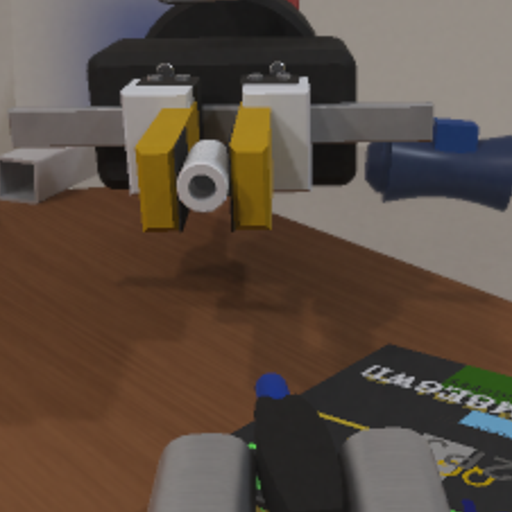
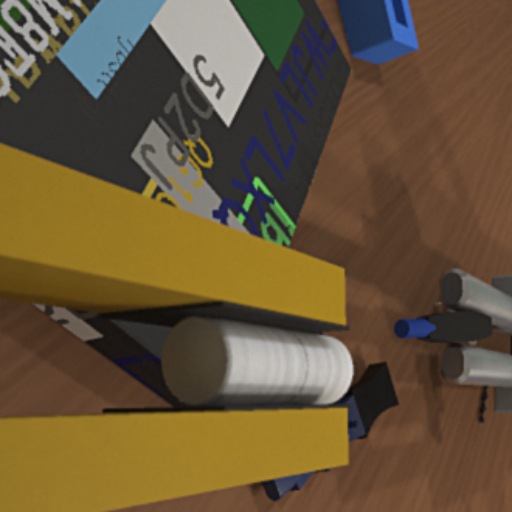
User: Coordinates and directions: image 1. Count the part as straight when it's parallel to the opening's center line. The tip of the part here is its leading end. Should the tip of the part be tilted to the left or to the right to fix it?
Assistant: The tip should be tilted to the right.
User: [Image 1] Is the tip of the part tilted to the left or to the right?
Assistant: The tip is tilted to the left.
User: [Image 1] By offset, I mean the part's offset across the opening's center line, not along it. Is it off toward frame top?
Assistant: No
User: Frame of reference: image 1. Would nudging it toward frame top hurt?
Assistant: No
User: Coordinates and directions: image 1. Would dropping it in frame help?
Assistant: No
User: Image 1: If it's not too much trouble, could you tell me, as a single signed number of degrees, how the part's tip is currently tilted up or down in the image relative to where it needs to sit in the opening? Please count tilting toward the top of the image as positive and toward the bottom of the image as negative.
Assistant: -7°
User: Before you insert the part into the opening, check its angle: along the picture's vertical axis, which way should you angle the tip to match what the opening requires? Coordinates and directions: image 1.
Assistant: Up
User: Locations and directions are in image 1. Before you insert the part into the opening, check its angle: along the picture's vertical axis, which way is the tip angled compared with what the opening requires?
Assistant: Down
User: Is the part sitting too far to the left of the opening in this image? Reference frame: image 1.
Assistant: No
